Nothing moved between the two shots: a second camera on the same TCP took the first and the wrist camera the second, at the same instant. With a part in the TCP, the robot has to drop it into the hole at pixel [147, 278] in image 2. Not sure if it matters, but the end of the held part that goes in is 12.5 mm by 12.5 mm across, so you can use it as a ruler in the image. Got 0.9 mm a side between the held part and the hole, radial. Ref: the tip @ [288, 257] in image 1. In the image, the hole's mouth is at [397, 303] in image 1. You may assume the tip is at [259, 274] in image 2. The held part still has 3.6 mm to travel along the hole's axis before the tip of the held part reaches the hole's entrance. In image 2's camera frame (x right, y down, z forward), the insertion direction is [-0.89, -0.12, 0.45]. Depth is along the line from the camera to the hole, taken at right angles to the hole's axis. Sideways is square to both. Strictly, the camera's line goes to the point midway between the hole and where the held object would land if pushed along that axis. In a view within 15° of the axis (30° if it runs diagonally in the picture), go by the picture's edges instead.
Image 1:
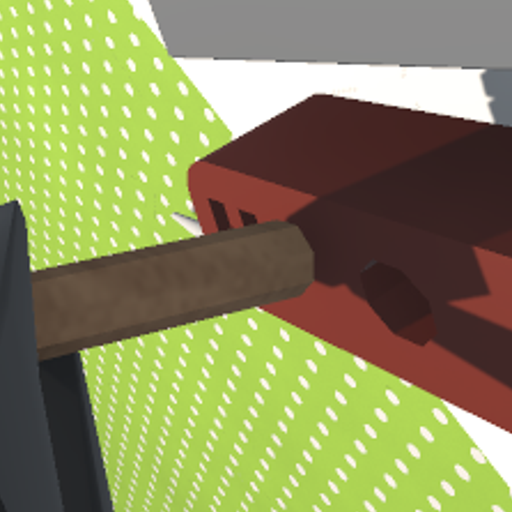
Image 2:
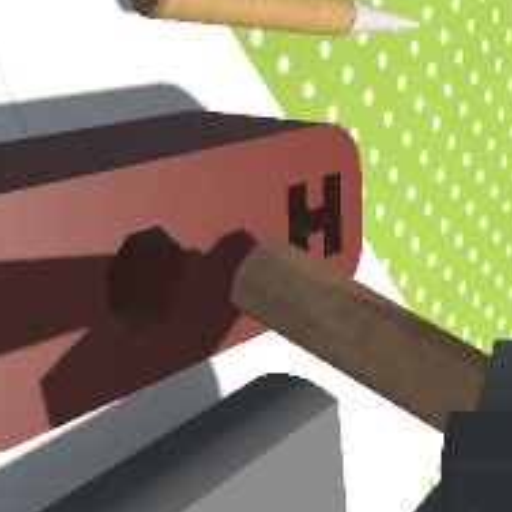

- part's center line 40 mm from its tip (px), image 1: [87, 303]
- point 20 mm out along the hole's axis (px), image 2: [255, 299]
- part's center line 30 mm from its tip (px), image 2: [411, 362]
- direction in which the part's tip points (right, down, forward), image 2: [-0.84, -0.42, 0.35]
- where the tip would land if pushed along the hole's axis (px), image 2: [241, 270]
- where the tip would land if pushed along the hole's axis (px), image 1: [304, 247]

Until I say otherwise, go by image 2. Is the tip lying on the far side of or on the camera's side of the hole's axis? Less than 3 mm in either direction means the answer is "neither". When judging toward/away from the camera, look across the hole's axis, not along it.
far side

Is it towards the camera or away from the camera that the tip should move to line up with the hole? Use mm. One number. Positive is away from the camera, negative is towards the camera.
-20.0

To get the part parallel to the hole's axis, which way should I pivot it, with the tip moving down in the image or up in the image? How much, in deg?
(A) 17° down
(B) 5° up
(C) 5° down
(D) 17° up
A

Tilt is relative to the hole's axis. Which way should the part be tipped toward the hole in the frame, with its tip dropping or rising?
dropping

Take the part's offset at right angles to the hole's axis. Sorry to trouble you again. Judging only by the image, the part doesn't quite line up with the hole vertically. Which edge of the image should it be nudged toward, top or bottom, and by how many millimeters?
Bottom, 3.8 mm

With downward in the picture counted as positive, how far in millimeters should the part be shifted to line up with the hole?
+3.8 mm

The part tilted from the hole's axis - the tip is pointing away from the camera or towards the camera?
towards

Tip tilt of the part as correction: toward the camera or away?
As correction, the tip should be tilted 7° away from the camera.

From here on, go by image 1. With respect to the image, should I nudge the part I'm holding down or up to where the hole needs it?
down
